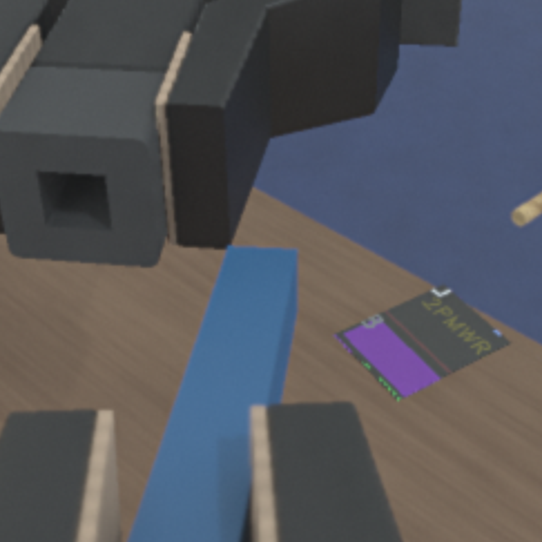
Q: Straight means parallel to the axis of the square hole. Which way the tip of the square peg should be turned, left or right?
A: It should be turned to the left.
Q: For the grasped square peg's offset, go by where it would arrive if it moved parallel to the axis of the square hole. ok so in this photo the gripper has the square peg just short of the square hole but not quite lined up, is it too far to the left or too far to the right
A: too far to the right
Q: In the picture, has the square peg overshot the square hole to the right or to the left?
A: It has overshot to the right.
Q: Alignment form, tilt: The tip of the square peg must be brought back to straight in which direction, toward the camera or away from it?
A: The tip must be brought back 13° toward the camera.
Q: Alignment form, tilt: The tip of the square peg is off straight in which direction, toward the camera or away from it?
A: The tip is off straight by 13° away from the camera.
